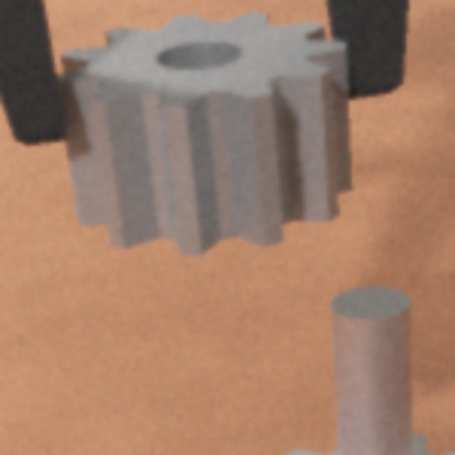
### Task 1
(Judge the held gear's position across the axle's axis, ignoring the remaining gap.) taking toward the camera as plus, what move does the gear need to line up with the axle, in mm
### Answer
+7.7 mm

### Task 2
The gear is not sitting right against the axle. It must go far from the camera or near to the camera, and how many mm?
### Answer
Near to the camera, by 7.7 mm.

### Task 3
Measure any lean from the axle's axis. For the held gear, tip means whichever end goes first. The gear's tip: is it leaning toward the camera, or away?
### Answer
away

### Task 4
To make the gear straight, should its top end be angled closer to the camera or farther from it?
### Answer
It should be angled farther from the camera.

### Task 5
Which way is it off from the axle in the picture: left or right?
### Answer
Left

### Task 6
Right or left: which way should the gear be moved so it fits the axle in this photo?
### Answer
right

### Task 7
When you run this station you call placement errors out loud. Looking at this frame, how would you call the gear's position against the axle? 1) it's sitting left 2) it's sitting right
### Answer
1
